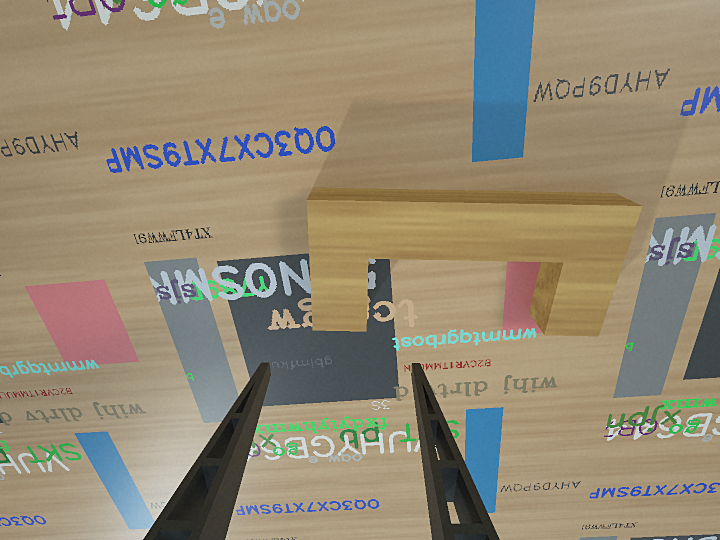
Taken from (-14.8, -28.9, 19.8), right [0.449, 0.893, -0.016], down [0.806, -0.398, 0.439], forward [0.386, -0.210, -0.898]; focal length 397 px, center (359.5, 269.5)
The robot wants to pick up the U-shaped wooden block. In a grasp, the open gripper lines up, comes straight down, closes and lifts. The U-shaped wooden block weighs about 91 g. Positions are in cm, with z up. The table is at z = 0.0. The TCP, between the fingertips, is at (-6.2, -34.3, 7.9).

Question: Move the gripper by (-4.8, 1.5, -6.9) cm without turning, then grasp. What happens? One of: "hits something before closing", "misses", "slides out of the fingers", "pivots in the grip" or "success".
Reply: hits something before closing

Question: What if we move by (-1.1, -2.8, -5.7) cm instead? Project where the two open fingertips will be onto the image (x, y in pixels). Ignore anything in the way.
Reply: (237, 299) and (342, 299)

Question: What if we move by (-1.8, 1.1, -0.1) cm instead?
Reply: (269, 321) and (419, 322)

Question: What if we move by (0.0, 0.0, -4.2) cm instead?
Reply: (289, 310) and (402, 310)

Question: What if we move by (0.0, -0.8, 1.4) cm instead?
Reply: (241, 402) and (393, 403)
